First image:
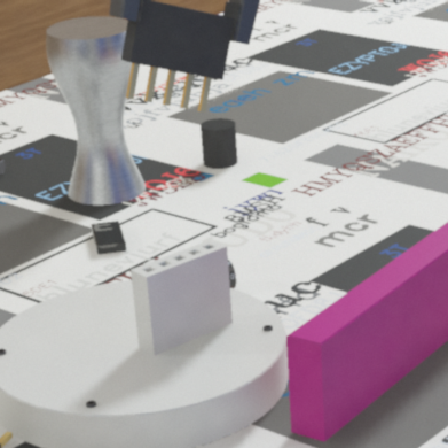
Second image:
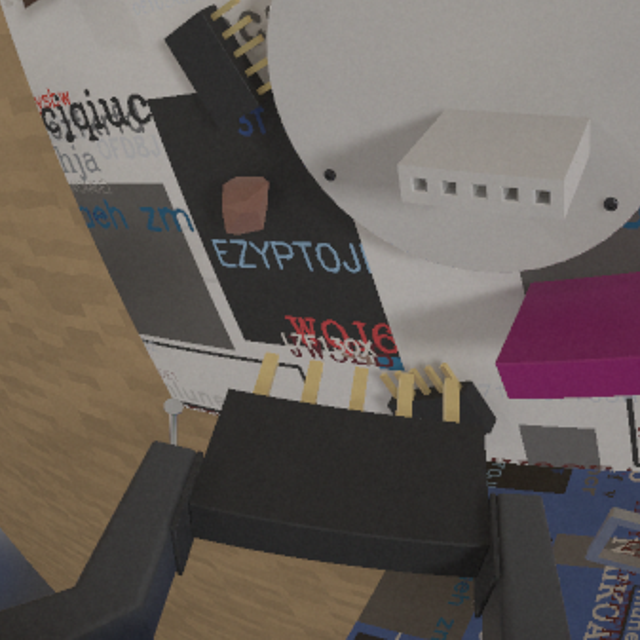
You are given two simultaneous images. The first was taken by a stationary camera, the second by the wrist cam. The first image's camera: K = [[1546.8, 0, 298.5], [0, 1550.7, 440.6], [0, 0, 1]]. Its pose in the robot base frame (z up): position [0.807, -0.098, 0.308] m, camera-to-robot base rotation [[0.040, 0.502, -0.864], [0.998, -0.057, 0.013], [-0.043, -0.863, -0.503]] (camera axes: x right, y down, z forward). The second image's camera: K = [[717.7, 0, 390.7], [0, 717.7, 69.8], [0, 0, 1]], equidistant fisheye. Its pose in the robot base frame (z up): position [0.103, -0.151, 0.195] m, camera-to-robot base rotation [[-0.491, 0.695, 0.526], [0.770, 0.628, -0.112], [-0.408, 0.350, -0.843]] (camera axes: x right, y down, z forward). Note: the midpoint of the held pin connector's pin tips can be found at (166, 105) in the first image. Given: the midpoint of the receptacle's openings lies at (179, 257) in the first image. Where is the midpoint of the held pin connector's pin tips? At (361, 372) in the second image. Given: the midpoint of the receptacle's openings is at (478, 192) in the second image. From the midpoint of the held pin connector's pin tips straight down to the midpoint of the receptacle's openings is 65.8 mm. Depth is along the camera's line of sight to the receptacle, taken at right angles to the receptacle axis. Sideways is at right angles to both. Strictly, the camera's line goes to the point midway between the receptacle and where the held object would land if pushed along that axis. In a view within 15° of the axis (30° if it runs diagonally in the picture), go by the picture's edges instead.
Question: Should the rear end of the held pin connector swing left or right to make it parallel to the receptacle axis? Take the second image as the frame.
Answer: Left
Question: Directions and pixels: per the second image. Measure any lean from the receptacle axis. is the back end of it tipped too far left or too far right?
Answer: right
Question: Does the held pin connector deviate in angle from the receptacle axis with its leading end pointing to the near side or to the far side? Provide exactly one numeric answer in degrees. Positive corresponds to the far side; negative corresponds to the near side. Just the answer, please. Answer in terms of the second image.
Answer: +13
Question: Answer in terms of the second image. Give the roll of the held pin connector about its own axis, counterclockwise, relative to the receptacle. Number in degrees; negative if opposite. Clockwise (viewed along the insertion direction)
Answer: -13
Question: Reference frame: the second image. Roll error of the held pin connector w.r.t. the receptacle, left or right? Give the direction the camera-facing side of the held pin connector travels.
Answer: Right
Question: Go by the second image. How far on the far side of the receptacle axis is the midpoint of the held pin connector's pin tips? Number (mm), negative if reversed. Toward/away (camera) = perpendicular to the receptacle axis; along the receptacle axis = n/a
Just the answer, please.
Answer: +0.2
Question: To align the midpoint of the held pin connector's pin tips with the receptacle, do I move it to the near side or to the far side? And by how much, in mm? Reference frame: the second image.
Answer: Near side, 0.2 mm
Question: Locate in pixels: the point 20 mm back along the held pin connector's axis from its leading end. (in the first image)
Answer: (175, 54)
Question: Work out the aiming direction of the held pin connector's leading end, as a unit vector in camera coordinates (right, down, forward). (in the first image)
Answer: [-0.21, 0.95, 0.25]
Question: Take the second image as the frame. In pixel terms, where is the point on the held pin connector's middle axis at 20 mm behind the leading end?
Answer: (349, 455)
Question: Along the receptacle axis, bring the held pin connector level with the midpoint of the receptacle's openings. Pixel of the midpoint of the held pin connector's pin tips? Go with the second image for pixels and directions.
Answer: (478, 192)
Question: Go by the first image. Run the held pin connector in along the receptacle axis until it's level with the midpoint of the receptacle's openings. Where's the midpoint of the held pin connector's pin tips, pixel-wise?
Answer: (179, 257)
